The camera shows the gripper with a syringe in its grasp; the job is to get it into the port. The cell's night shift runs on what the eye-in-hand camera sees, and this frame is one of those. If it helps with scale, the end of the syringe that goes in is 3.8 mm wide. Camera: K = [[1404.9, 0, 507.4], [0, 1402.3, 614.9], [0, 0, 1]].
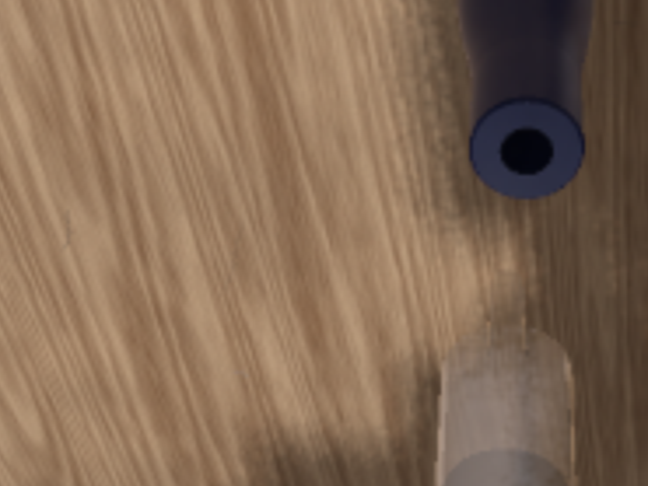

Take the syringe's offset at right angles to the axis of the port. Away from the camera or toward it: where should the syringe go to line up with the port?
Toward it
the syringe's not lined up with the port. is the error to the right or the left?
to the left
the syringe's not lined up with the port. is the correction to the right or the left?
to the right
